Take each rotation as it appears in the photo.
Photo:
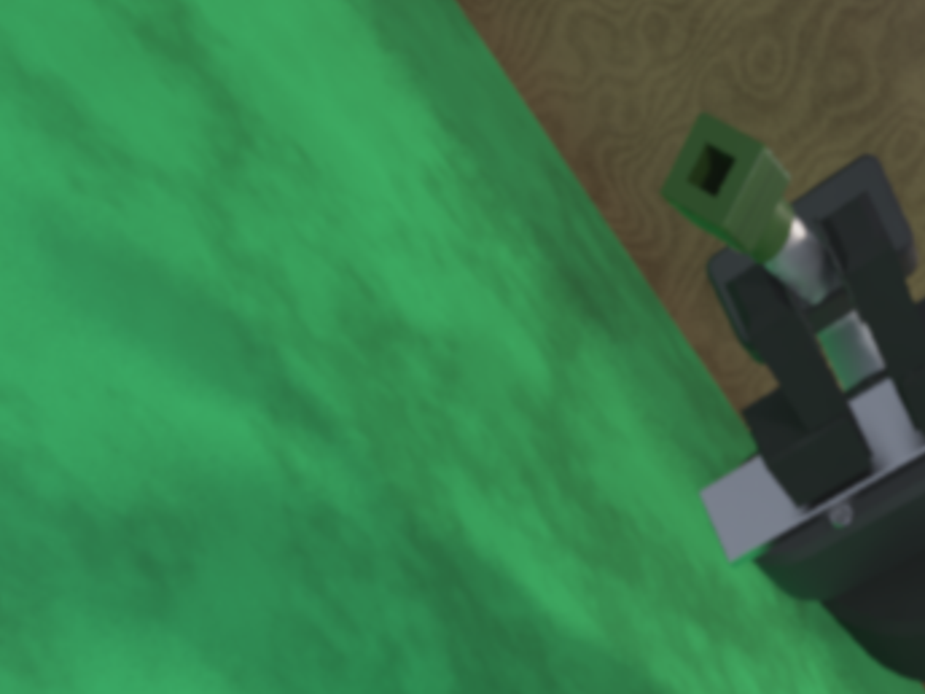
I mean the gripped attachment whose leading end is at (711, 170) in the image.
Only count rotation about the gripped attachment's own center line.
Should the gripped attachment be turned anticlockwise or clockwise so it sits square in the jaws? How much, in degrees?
30° clockwise

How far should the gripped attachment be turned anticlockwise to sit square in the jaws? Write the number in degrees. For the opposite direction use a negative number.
-30

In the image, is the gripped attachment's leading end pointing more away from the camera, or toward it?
toward
